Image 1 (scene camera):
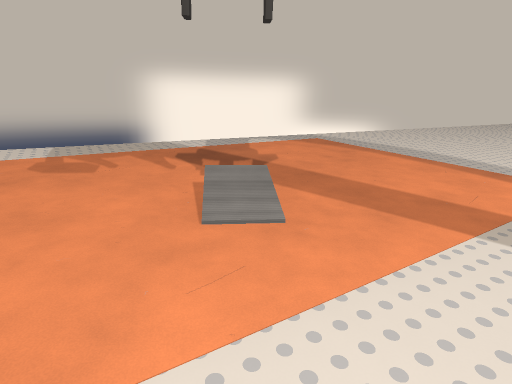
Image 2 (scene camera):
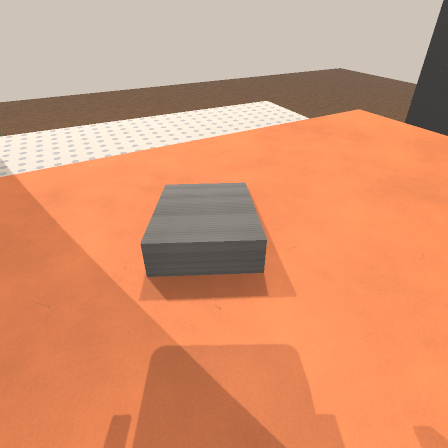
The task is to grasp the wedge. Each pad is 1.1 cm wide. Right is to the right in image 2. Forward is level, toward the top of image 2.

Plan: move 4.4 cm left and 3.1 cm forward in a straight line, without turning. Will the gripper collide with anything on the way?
No.
